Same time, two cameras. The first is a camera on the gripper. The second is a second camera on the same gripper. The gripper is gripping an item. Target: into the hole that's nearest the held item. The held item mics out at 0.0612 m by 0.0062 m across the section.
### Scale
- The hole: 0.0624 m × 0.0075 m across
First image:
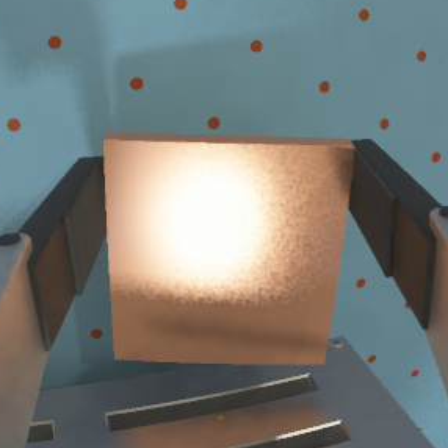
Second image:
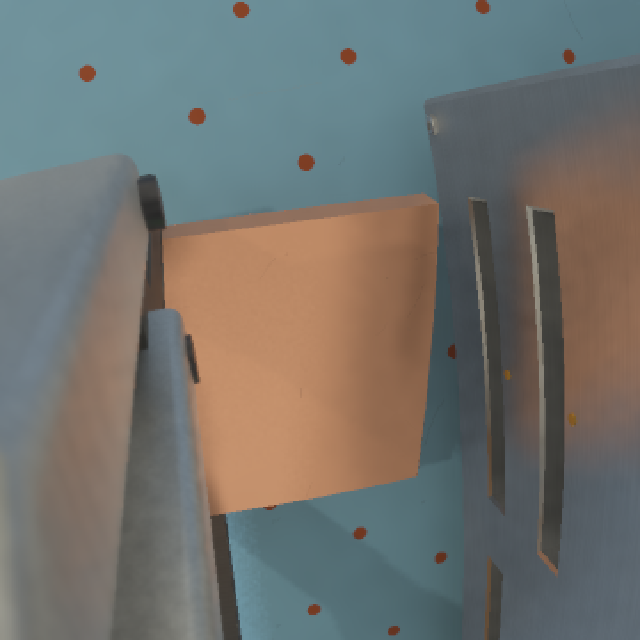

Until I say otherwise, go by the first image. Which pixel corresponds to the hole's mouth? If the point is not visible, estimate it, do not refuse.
(214, 403)
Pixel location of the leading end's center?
(219, 357)
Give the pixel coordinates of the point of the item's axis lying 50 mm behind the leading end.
(227, 204)
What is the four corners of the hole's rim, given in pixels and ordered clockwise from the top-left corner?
(107, 413), (308, 374), (317, 388), (109, 430)
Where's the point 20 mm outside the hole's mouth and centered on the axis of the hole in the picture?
(211, 349)
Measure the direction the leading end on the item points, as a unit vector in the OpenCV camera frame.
[-0.01, 0.93, 0.36]
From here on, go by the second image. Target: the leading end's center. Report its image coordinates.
(424, 347)
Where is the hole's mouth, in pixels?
(492, 363)
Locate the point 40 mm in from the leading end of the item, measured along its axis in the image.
(225, 381)
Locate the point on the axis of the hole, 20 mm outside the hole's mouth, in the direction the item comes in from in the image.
(396, 386)
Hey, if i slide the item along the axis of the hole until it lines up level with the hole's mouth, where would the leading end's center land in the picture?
(477, 335)
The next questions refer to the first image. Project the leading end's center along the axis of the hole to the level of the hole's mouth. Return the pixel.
(221, 387)
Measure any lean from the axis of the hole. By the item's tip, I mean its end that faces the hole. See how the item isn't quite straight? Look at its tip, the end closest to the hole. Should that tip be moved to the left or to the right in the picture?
Right
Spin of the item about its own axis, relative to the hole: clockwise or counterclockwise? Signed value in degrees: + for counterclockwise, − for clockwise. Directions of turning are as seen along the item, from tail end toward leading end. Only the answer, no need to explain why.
-15
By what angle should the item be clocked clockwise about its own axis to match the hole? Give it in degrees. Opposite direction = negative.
-15
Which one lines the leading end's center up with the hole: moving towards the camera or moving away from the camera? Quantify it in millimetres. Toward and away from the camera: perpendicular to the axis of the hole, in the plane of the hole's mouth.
Towards, 7 mm
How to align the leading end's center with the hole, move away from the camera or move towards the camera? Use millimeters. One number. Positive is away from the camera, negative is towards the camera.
-7
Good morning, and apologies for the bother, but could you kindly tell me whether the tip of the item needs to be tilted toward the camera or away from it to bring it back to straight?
Toward
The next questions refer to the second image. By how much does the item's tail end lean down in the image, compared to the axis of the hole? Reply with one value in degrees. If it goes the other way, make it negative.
-2
